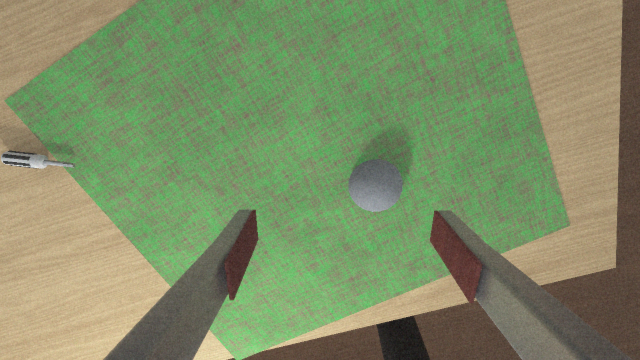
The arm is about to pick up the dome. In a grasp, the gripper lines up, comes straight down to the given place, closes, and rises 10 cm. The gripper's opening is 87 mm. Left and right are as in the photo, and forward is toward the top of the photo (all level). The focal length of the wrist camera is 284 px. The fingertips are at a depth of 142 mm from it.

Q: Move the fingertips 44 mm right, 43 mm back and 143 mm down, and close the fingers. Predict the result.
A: It slips out as the fingers close.
